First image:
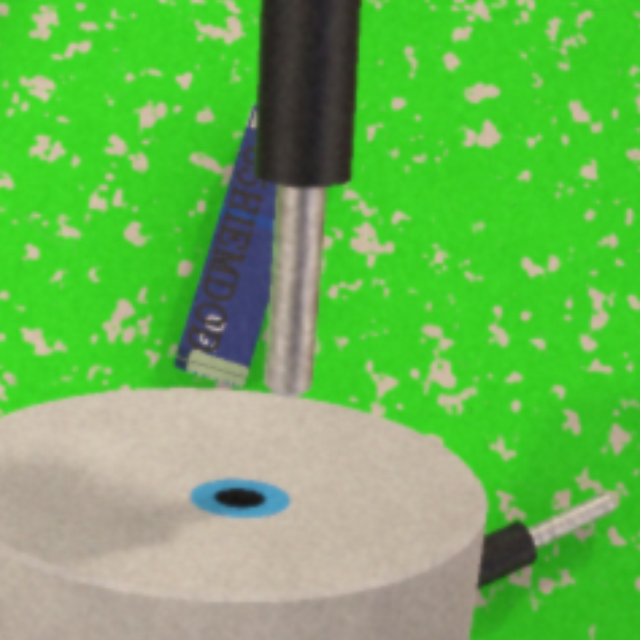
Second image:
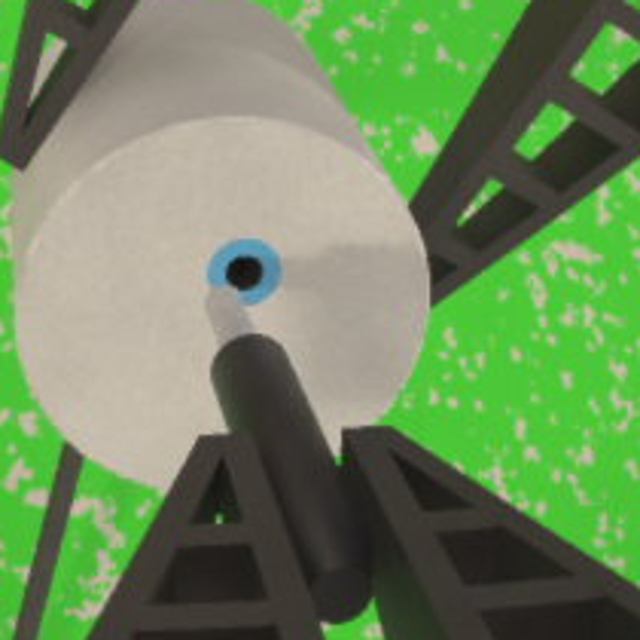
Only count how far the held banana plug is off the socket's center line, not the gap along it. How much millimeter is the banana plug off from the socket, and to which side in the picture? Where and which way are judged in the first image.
3 mm to the right
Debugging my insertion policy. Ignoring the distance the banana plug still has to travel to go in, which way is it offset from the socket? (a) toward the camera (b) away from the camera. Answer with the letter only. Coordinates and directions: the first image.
b
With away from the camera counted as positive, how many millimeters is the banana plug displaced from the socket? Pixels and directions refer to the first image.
2 mm
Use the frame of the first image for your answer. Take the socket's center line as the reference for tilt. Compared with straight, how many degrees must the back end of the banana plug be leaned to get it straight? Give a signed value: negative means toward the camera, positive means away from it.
+3°
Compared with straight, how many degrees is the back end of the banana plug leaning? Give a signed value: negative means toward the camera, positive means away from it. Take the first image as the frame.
-3°
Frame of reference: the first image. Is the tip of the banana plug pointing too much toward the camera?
No
